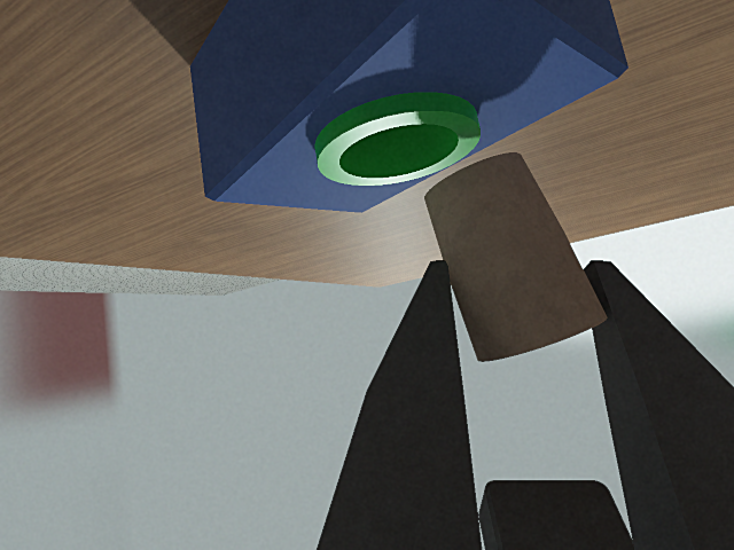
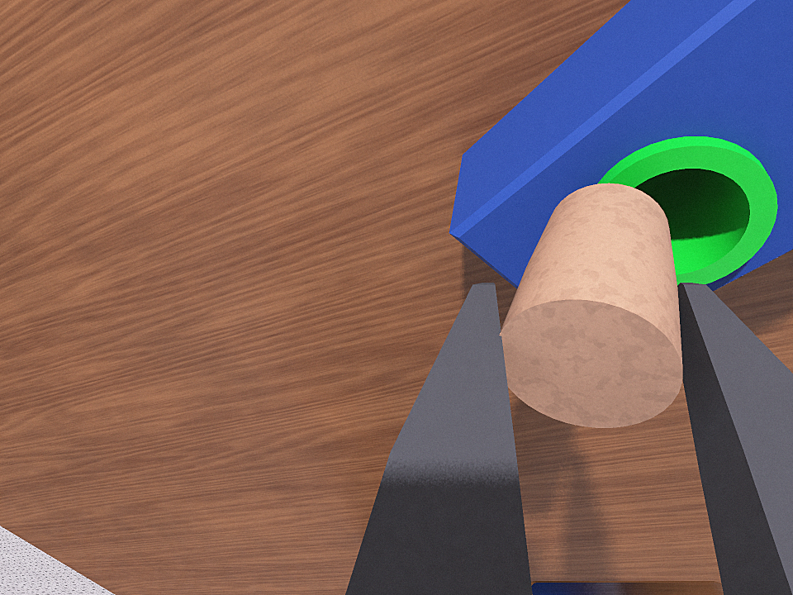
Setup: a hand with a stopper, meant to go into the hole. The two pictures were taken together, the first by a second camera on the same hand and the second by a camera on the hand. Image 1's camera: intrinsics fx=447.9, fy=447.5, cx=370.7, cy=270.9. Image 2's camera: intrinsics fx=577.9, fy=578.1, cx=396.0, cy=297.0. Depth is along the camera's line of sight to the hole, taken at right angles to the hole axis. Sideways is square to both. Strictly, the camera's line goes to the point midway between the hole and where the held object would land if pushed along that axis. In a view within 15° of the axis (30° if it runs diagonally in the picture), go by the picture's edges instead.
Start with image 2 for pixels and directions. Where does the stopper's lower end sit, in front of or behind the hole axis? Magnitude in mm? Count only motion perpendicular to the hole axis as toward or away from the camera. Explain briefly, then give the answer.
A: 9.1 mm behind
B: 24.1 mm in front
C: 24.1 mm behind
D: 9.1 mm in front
Image 2: leading end at (606, 234), hole at (677, 225)
Image 1: leading end at (471, 179), hole at (398, 154)
Let g be the gap along the axis, d the offset away from image 2's camera, and s the offset to the right in image 2
s ≈ -14.7 mm
In image 2 it looks -2.9 mm out along the axis: 0.6 g + 0.79 d + 0.06 s = -2.9
In image 1 it looks 9.6 mm out along the axis: 0.92 g - 0.37 d + 0.12 s = 9.6
Solving: g = 8.7 mm, d = -9.1 mm
Answer: D
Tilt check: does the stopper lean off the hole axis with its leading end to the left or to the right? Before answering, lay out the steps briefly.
Leading end at (606, 234)
30 mm back along its center line: (591, 322)
If it were straight, that would be at (622, 329)
The difference has a component of 28.0 px to the left
At about 5.68 px/mm, that's 28.0 / 5.68 = 4.9 mm
Its tail end leans asin(4.9 / 30) = 9° that way, so its leading end points to the right
Answer: Right
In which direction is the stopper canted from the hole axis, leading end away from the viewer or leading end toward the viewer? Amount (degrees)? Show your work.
Leading end at (606, 234)
30 mm back along its center line: (591, 322)
If it were straight, that would be at (622, 329)
The difference has a component of 10.5 px toward the viewer
At about 3.9 px/mm, that's 10.5 / 3.9 = 2.7 mm
Its tail end leans asin(2.7 / 30) = 5° that way, so its leading end points away from the viewer
Answer: Away, 5 deg
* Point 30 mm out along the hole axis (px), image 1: (420, 272)
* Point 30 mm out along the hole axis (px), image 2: (705, 314)
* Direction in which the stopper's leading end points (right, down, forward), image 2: [0.35, -0.63, 0.70]
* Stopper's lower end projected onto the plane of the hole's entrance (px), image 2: (602, 212)
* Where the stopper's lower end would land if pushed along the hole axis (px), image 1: (465, 146)
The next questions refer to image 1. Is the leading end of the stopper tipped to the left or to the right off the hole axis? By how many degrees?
Left, 10 deg
